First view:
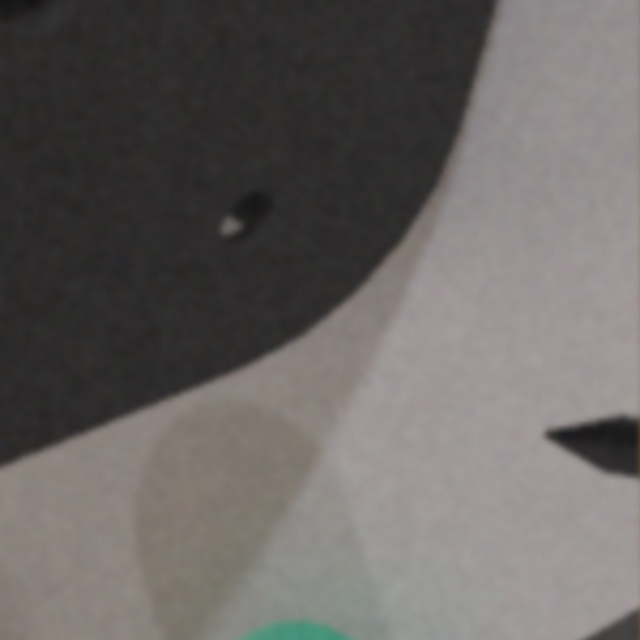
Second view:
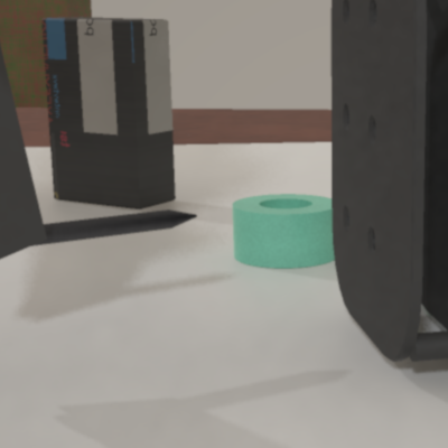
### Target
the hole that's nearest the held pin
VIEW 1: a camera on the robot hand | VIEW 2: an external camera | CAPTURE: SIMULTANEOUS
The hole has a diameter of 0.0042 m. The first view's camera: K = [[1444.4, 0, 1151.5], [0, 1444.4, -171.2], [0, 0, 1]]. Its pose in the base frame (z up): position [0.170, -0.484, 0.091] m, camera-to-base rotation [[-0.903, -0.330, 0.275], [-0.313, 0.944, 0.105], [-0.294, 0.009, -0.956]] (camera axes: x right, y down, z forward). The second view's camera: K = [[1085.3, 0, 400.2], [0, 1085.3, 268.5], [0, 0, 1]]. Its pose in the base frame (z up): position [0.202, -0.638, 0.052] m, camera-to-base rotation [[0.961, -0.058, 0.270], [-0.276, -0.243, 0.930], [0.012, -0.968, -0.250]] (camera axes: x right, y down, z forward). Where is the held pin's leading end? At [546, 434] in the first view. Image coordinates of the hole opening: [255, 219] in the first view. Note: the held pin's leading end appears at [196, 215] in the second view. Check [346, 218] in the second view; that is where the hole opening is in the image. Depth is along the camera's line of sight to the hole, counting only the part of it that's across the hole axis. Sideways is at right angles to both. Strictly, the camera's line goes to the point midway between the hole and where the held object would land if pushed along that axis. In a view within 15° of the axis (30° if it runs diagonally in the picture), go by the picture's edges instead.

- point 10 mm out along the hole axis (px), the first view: [353, 273]
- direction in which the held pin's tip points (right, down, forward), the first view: [-0.96, 0.00, 0.29]
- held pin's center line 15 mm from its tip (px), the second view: [125, 224]
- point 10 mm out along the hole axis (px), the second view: [298, 220]
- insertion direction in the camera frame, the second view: [0.96, -0.06, 0.27]
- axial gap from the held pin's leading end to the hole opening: 3.03 cm
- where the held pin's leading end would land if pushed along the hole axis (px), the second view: [343, 209]
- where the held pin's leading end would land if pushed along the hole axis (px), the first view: [230, 255]
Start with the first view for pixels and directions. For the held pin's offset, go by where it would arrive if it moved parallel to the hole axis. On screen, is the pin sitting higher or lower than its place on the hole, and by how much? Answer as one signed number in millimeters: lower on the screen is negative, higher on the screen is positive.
-2.9 mm
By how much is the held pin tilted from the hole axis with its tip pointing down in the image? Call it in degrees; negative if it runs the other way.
15.5
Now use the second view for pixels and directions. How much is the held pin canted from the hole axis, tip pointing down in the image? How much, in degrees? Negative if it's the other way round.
-4.1
